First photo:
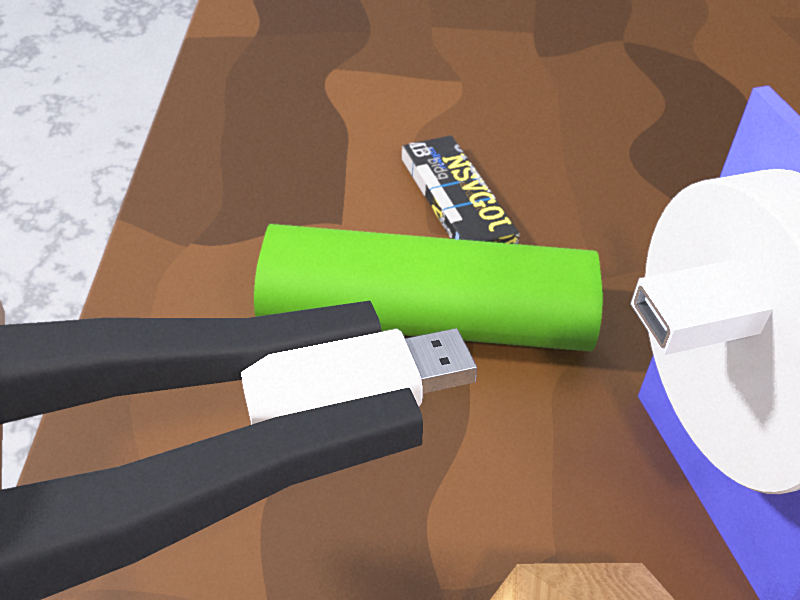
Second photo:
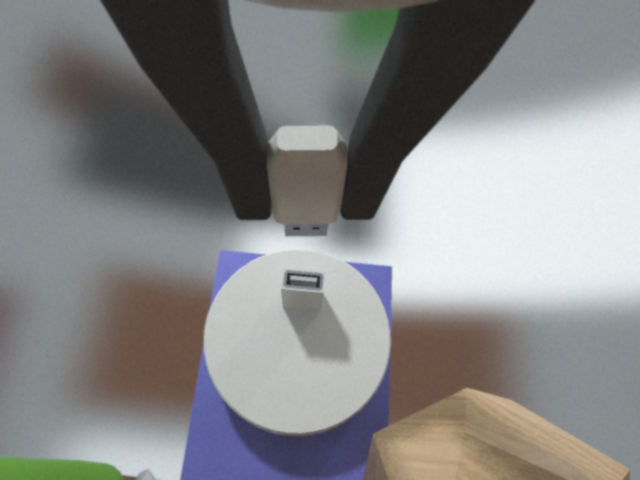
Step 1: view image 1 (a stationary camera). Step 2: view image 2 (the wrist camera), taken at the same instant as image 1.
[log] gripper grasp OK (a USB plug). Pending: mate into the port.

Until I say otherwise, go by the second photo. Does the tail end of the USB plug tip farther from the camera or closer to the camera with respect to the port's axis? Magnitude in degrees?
0 deg

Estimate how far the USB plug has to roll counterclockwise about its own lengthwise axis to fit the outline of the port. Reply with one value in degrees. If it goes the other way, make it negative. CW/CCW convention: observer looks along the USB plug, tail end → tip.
-6

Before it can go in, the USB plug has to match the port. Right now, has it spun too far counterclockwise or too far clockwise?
counterclockwise
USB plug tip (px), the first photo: [466, 354]
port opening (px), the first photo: [651, 316]
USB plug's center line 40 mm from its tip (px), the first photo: [272, 395]
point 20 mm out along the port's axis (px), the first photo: [566, 334]
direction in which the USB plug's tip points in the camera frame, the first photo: [0.96, -0.18, 0.21]
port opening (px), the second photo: [303, 280]
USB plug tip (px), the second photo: [306, 229]
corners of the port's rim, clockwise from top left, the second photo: [287, 272], [320, 275], [319, 288], [285, 284]
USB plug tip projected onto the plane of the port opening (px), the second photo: [304, 278]
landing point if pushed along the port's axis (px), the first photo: [652, 315]

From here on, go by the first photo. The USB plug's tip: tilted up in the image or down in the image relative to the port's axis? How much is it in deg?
0 deg
